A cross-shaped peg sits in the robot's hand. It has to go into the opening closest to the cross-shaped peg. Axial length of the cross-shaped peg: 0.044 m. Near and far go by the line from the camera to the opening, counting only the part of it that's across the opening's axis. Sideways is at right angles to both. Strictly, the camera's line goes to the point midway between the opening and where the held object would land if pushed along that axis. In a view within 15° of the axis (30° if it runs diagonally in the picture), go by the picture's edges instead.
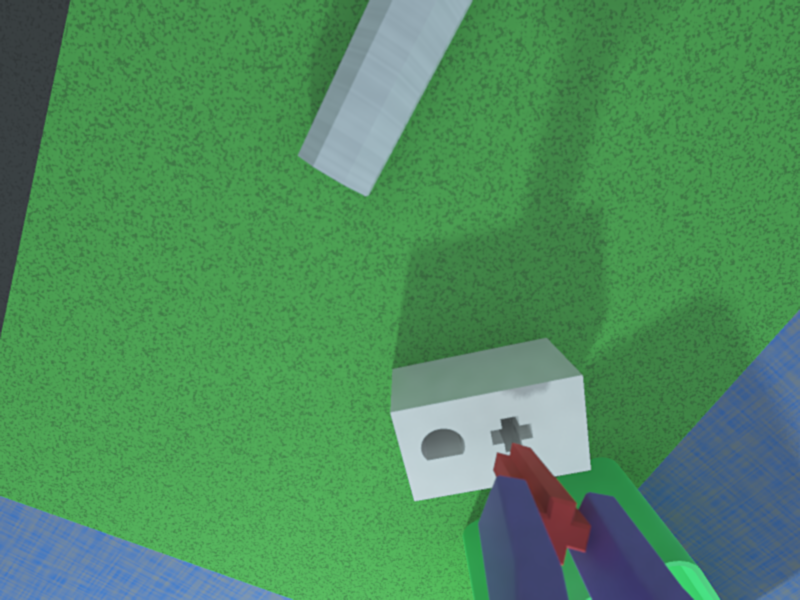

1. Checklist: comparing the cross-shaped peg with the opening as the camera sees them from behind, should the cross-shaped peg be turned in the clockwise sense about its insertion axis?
No
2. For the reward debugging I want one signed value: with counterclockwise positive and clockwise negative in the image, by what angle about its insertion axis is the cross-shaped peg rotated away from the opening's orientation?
-25°
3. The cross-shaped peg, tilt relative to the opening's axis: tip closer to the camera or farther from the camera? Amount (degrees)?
Farther, 19 degrees
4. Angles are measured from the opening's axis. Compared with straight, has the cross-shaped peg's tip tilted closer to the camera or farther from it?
Farther from the camera.
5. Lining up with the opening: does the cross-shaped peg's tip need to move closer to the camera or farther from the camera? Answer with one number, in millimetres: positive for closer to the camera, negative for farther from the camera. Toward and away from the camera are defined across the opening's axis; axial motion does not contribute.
2.0
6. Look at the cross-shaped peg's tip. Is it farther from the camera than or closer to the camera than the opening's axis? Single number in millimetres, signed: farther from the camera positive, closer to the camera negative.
2.0
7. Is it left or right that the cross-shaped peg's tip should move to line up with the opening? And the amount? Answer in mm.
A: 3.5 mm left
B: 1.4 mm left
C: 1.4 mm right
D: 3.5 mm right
D
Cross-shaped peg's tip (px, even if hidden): (515, 465)
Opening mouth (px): (511, 434)
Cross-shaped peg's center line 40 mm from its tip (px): (553, 524)
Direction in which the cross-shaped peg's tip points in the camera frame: [0.06, 0.04, 1.00]
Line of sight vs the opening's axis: 41 degrees
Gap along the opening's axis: 14.4 mm
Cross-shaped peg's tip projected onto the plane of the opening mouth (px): (505, 440)
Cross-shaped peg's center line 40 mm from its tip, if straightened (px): (558, 568)
